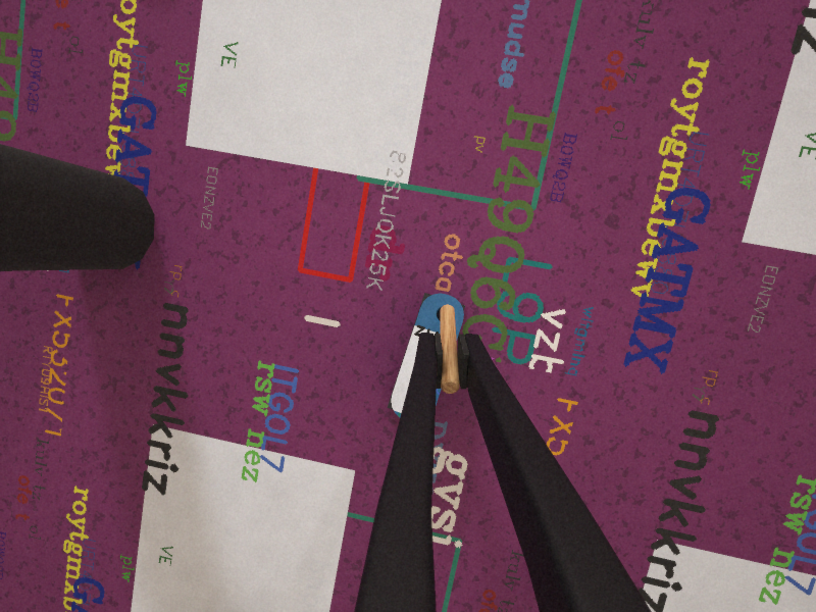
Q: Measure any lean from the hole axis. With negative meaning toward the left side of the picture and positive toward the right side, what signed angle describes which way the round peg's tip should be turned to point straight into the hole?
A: -3°
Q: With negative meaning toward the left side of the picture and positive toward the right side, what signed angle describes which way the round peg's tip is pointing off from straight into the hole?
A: +3°
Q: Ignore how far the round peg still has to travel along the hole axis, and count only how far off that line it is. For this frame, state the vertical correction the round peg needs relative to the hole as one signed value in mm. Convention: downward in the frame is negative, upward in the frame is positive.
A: -0.8 mm
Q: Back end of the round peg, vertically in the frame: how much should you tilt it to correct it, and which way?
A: 34°, up
